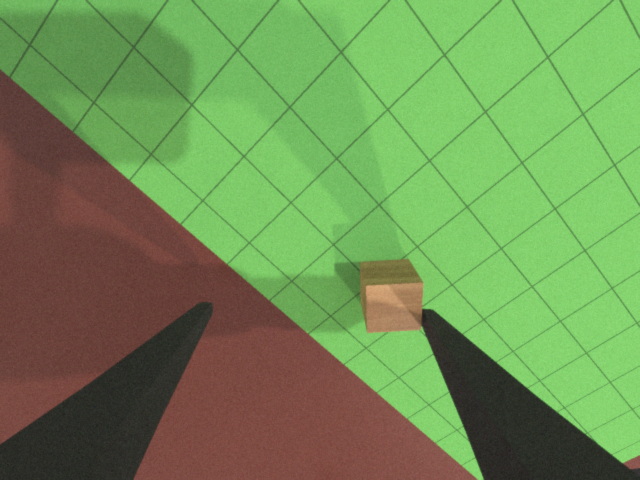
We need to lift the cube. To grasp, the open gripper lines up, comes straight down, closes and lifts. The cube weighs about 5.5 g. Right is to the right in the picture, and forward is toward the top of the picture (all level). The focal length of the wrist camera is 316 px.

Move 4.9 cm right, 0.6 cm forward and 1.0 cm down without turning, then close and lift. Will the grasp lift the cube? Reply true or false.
true
